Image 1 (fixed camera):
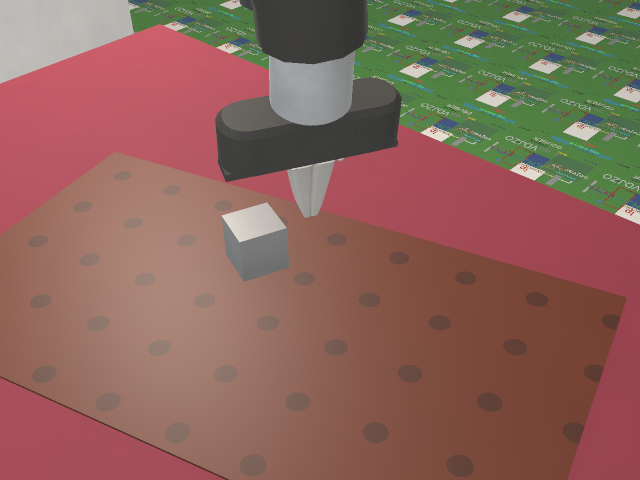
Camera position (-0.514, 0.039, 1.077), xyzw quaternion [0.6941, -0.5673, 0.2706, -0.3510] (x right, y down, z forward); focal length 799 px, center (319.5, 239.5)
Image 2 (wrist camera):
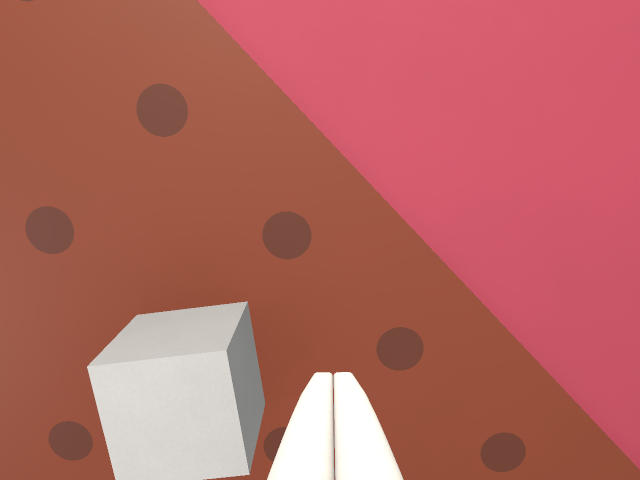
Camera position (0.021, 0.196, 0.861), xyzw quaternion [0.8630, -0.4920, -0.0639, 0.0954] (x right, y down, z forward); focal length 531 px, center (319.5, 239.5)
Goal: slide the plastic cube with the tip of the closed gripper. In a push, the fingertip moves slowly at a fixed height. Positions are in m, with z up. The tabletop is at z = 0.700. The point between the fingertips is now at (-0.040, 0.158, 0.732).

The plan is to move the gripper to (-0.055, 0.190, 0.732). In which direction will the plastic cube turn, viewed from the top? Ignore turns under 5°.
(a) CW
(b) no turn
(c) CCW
c

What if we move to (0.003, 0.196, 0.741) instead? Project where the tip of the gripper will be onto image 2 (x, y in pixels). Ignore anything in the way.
(289, 187)

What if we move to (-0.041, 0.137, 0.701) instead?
(386, 377)

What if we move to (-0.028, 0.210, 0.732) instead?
(183, 261)

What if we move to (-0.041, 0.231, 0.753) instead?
(43, 287)
